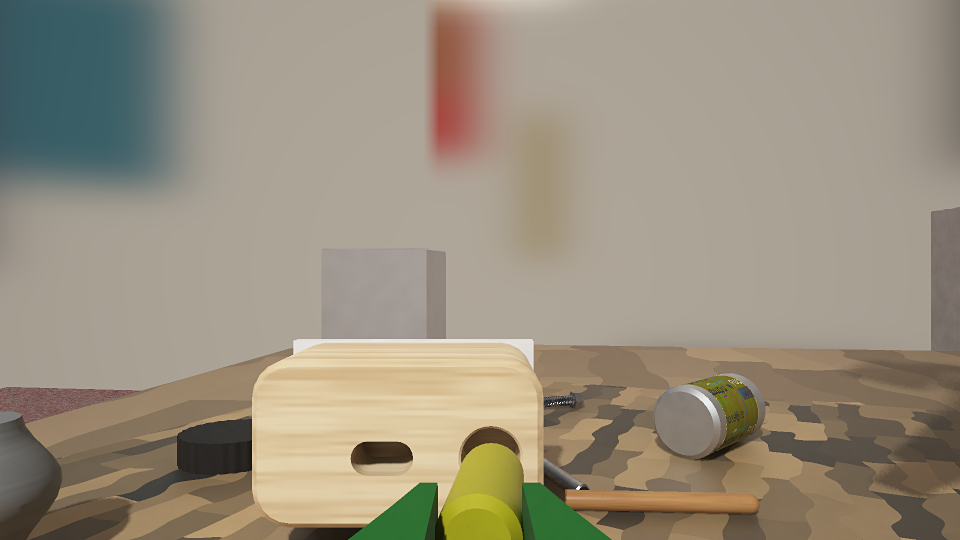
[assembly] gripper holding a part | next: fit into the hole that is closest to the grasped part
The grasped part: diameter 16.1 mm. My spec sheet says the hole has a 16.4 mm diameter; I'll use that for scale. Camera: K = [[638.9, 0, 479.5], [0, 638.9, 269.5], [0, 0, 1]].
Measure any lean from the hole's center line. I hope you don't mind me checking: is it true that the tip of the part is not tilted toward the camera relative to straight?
Yes
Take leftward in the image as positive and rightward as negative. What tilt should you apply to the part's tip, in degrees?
4°
